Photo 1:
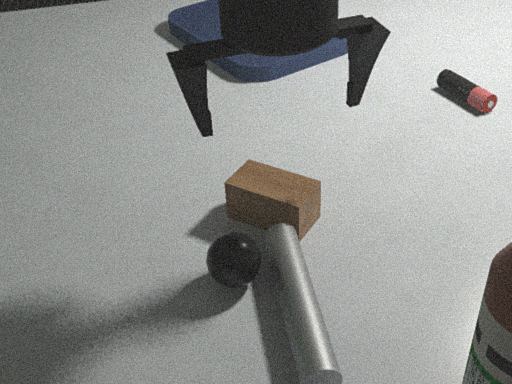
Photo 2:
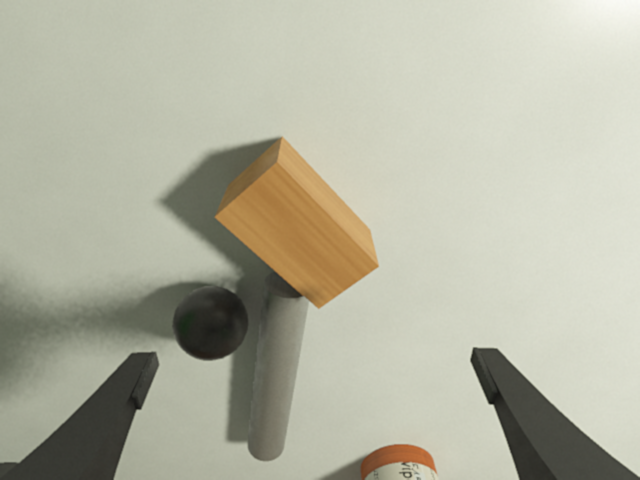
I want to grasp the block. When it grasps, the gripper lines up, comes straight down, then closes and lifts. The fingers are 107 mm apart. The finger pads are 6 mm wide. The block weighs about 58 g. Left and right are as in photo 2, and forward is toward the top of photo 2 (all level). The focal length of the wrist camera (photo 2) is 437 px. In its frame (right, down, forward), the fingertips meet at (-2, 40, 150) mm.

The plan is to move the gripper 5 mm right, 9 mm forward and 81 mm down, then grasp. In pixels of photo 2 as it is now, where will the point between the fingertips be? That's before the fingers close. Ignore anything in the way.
(324, 222)

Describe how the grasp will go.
It's held firmly, and lifts cleanly.

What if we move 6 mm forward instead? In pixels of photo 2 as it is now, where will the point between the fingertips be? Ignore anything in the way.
(315, 342)

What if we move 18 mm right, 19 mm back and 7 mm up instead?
(367, 408)

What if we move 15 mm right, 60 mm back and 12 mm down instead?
(349, 436)

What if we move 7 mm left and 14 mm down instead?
(296, 327)

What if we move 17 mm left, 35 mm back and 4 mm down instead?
(272, 415)

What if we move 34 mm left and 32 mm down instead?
(231, 299)

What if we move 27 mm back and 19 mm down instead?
(315, 371)

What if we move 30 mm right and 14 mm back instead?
(399, 383)
